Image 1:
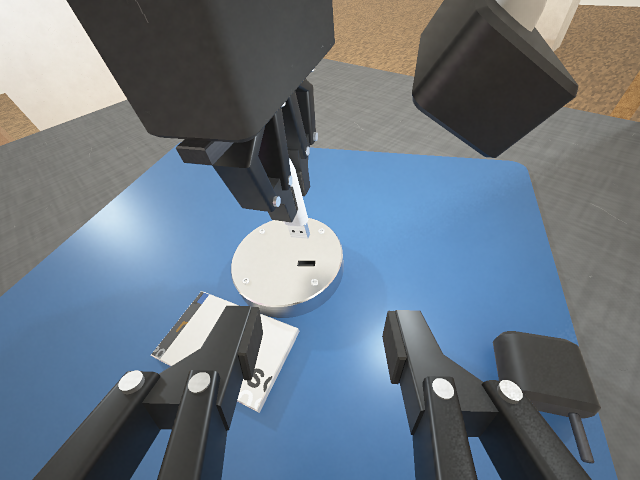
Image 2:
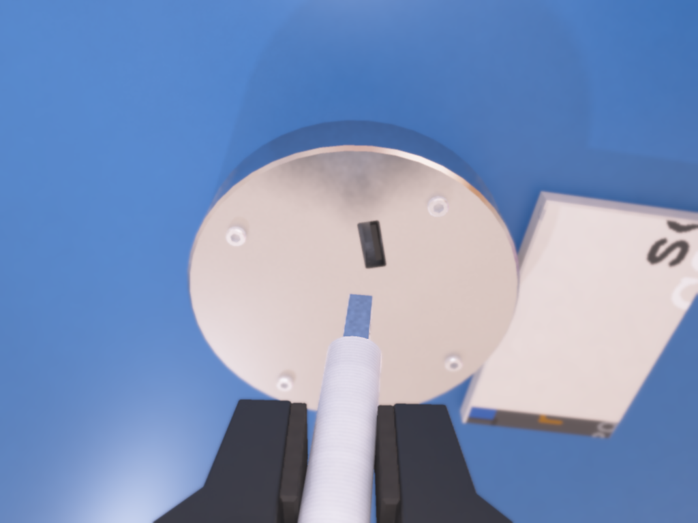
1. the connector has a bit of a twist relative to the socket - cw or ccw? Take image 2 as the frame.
cw

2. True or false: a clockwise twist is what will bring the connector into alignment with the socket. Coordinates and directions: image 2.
False

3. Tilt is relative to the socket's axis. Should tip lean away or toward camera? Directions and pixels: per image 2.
away

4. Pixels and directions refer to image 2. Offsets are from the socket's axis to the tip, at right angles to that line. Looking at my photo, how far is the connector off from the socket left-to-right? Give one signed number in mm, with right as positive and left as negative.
-2.9 mm

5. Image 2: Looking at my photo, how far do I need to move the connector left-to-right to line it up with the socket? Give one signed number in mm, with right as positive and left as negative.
+2.9 mm

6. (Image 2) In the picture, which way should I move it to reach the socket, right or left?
right

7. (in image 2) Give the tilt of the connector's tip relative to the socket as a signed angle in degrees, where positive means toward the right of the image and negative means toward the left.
+5.2°
